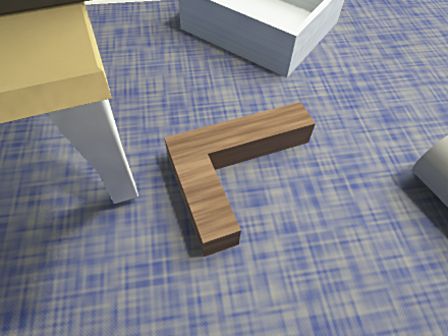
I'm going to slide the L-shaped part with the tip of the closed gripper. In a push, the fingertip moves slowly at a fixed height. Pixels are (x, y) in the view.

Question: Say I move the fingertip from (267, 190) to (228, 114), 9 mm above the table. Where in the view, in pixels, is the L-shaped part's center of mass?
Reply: (229, 161)

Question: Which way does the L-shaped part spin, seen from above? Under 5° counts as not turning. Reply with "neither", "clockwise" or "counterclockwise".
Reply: counterclockwise
